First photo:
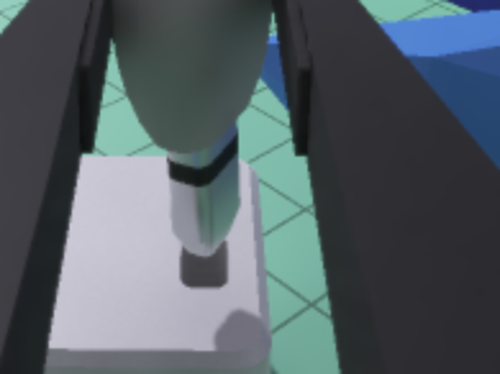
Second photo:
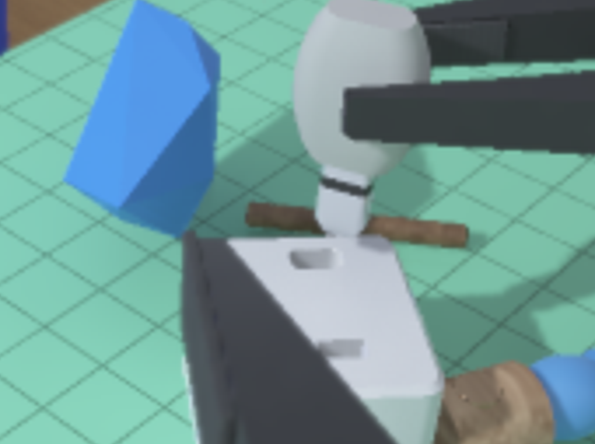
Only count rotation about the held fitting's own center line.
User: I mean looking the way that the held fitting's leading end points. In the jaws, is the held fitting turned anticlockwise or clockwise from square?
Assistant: clockwise
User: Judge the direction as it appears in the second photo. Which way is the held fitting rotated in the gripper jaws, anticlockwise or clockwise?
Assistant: clockwise
